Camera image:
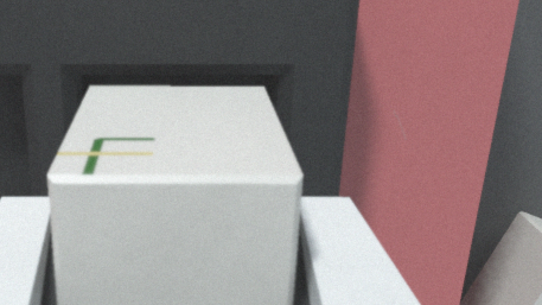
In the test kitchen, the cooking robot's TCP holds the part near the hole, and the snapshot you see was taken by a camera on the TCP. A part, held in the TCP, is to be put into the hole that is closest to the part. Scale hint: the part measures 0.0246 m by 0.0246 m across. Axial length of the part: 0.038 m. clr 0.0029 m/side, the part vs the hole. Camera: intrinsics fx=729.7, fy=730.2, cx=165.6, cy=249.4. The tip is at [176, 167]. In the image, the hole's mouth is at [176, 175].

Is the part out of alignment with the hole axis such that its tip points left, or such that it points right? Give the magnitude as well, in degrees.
Right, 0.3 degrees

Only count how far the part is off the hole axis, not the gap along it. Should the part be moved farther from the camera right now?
Yes

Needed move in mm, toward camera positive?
-2.9 mm

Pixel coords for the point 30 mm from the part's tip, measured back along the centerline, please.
[175, 256]

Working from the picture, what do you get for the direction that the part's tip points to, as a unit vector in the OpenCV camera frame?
[0.02, -0.43, 0.90]

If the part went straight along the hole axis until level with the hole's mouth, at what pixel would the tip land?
[176, 157]
